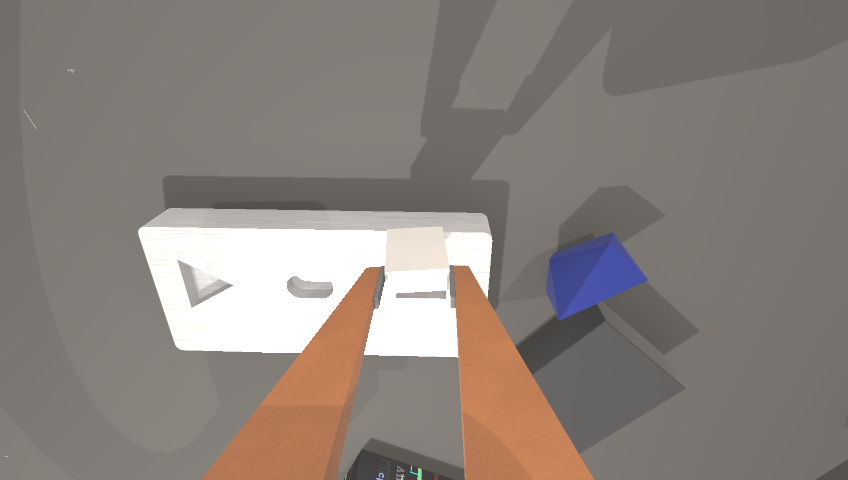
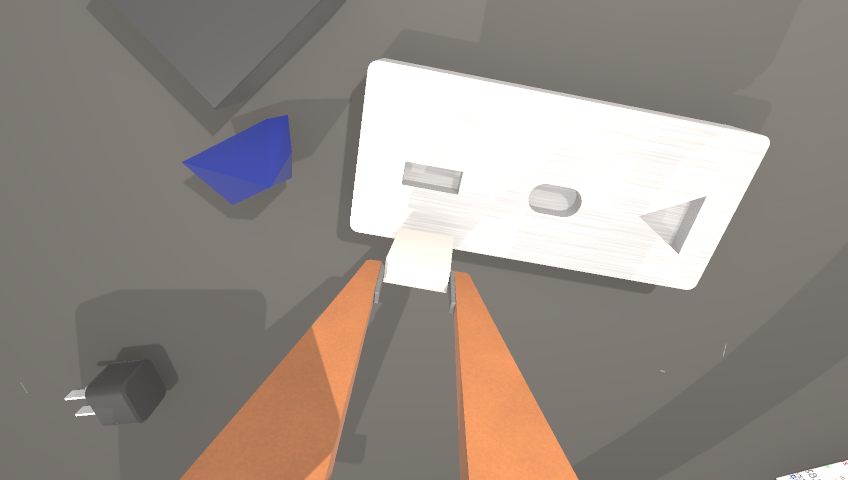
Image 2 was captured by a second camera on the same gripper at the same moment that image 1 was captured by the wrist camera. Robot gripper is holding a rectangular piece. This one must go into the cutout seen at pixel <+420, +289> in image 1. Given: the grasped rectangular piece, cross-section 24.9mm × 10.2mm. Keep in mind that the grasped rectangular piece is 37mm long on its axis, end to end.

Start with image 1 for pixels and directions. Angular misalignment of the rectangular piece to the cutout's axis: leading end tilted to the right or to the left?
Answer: left
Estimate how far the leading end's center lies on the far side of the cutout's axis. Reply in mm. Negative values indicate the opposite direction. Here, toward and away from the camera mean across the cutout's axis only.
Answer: -30
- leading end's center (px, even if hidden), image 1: (415, 236)
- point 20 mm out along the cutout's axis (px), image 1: (418, 314)
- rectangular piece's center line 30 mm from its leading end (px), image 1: (417, 272)
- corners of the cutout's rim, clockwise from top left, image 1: (395, 279), (446, 280), (446, 298), (395, 297)
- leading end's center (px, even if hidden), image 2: (425, 241)
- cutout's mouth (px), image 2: (432, 178)
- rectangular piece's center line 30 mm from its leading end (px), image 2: (418, 269)
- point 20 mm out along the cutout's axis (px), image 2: (431, 193)
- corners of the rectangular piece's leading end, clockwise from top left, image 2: (402, 229), (450, 237), (448, 253), (400, 245)
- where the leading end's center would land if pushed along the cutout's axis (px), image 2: (425, 240)
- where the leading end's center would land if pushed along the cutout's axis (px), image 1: (415, 235)
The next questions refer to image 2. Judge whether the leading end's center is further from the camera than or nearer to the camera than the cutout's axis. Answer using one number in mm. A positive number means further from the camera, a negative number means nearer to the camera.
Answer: 30
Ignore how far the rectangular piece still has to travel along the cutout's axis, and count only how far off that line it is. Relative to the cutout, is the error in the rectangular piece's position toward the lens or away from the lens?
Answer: Away from the lens
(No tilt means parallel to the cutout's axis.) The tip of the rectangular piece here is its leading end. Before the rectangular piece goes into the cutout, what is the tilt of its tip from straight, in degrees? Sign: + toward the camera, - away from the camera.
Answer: -3°
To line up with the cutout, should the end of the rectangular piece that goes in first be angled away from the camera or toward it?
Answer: toward
